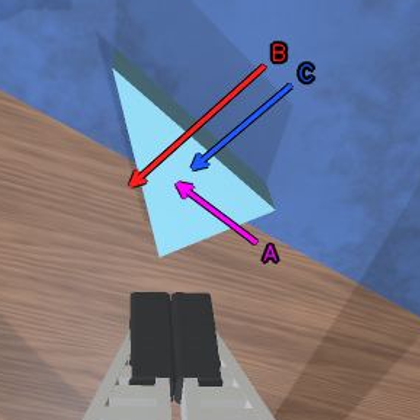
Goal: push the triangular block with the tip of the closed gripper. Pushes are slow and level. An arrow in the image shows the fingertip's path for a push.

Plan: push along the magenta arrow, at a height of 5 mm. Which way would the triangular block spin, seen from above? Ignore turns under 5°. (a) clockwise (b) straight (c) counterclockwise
a
